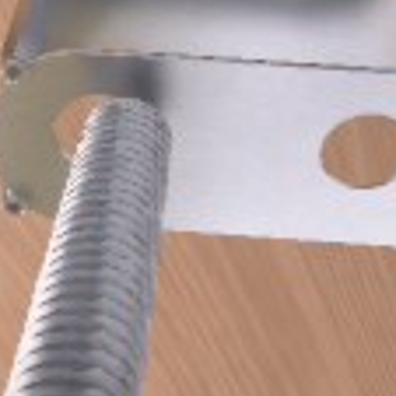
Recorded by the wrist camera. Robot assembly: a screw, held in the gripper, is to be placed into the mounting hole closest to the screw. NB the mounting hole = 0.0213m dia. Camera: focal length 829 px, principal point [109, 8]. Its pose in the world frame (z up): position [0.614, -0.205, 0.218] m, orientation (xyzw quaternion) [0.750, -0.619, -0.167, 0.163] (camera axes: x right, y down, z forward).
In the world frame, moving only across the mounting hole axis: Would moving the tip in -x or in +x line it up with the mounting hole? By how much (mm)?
-x, 6.4 mm
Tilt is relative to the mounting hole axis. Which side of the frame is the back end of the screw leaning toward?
Left
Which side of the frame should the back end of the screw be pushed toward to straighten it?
Right
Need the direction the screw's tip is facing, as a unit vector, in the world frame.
[0.00, -0.09, -1.00]
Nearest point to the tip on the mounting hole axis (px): [98, 153]
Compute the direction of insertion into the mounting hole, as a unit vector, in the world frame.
[0.00, 0.00, -1.00]
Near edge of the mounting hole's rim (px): [102, 94]
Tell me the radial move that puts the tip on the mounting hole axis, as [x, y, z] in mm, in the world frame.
[-6.4, 5.5, 0.0]
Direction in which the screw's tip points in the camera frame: [0.14, -0.43, 0.89]
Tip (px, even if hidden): [128, 134]
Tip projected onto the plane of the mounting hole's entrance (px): [129, 115]
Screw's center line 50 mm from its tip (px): [92, 306]
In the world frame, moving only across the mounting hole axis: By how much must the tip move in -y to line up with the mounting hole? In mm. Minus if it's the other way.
-5.5
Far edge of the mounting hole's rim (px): [97, 170]
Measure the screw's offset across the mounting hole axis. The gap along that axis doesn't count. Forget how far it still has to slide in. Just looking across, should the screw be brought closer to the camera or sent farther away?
farther away
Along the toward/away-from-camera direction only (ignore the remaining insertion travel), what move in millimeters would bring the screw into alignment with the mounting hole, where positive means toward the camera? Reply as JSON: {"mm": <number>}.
{"mm": -5.7}
